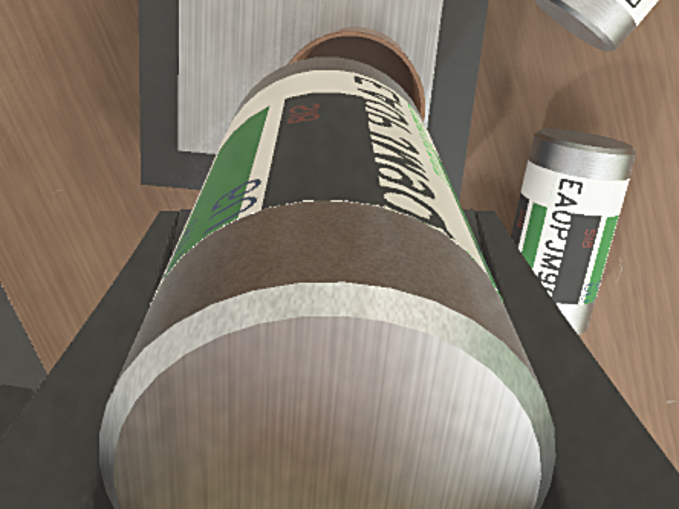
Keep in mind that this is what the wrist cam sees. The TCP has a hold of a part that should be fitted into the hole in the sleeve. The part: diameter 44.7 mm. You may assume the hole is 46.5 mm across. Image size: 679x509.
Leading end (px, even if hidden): (327, 154)
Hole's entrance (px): (349, 109)
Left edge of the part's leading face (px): (237, 155)
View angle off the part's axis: 21°
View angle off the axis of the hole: 9°
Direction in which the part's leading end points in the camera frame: [0.00, -0.44, 0.90]
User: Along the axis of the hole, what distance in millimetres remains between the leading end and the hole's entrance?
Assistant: Can't tell exactly when looking along the axis: about 52 to 74 mm. A look from the side would help.
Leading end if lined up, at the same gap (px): (335, 153)
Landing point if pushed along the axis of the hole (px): (343, 110)
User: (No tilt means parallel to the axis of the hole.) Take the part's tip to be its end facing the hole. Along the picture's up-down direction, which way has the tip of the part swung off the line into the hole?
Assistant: Upward
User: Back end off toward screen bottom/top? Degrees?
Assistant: Toward screen bottom, 8°
